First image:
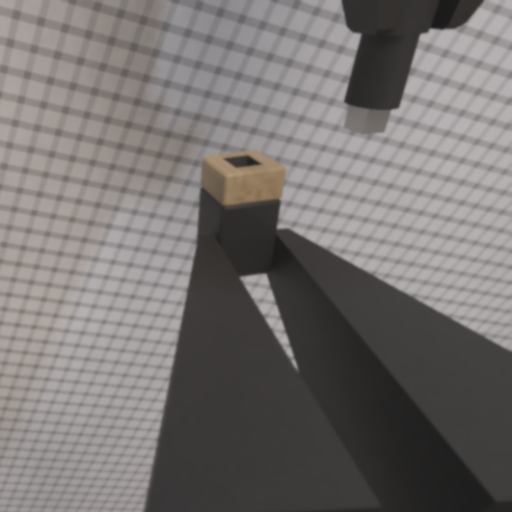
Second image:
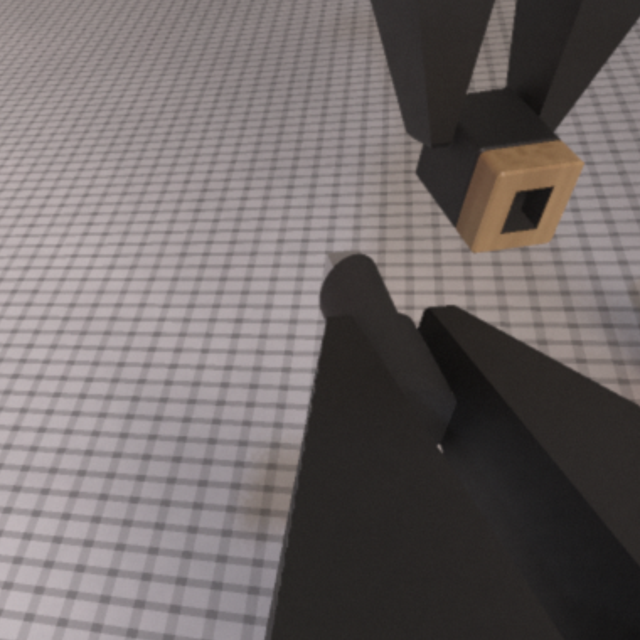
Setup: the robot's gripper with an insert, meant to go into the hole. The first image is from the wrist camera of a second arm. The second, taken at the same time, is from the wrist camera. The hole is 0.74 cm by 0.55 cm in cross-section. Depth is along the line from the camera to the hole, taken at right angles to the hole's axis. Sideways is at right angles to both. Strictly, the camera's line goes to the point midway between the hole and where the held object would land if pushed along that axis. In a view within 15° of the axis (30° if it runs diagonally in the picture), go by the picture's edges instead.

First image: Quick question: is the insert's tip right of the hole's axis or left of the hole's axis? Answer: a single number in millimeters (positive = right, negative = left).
21.5

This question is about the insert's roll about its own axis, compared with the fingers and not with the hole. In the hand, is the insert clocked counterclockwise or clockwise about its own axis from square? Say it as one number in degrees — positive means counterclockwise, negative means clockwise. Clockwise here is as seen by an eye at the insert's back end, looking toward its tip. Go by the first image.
0

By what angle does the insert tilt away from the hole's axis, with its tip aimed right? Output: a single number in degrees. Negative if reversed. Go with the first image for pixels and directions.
-3

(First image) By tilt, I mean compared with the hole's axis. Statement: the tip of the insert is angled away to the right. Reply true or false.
false

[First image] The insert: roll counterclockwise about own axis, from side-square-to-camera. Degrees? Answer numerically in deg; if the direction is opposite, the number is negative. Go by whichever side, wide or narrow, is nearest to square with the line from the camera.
35

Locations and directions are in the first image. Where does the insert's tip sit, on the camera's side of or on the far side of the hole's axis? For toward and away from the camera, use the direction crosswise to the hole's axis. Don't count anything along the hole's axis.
far side

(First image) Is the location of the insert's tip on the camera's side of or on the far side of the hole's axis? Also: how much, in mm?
far side, 17.5 mm
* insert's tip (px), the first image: (363, 130)
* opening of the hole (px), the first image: (242, 161)
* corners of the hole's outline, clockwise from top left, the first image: (222, 158), (247, 154), (263, 164), (236, 168)
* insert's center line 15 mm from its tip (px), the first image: (384, 51)
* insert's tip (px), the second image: (338, 268)
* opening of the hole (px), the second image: (526, 210)
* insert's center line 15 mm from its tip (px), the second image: (367, 333)
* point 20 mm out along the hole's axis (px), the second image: (597, 294)
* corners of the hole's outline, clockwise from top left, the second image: (516, 191), (554, 185), (536, 229), (499, 234)
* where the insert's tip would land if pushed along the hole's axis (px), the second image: (335, 261)
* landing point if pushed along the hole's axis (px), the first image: (361, 138)

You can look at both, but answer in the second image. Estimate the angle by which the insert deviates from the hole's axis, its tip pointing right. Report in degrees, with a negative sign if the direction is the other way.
2

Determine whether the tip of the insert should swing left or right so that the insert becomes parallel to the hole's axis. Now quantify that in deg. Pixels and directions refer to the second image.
left, 2°
